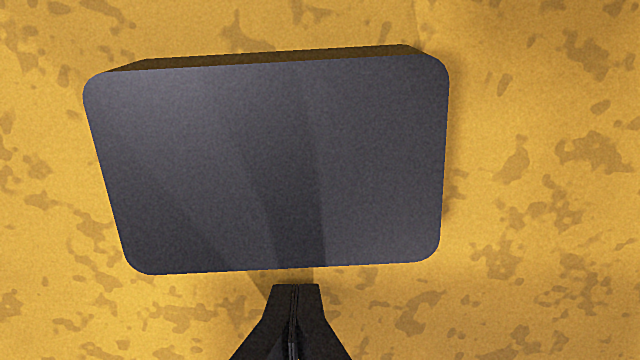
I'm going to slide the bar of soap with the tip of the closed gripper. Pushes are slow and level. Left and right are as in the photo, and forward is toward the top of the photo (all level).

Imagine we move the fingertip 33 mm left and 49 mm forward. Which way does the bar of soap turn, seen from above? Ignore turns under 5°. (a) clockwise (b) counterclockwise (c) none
a

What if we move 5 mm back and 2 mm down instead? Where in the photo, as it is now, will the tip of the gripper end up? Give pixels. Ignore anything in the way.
(297, 312)
